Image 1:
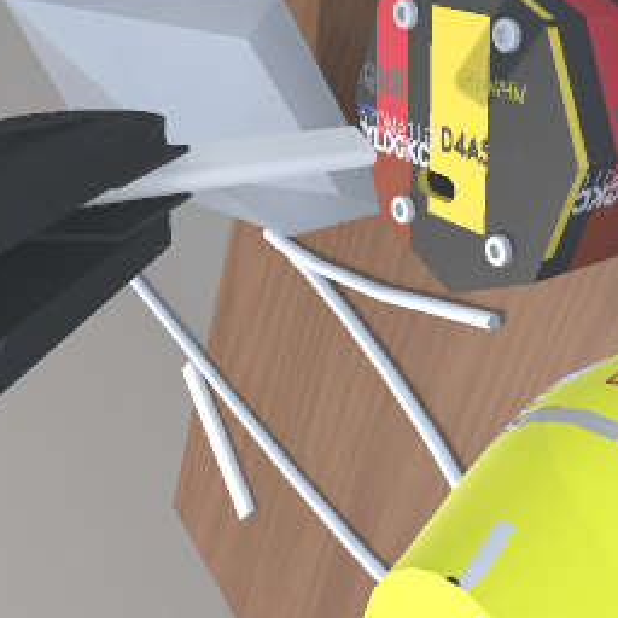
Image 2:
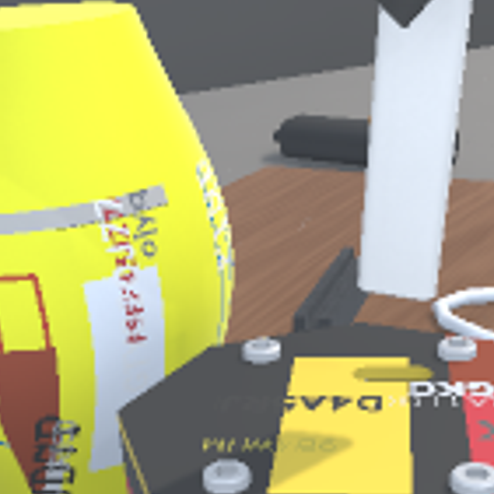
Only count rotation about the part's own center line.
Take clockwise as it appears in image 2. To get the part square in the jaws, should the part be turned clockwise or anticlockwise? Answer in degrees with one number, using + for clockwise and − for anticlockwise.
-21.5

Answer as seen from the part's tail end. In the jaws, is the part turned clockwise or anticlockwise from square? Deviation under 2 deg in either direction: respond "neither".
Clockwise

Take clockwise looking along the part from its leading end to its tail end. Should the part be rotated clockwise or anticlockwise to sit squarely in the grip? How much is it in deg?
21.5 deg clockwise

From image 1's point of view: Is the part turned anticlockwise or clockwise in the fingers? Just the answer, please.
Clockwise
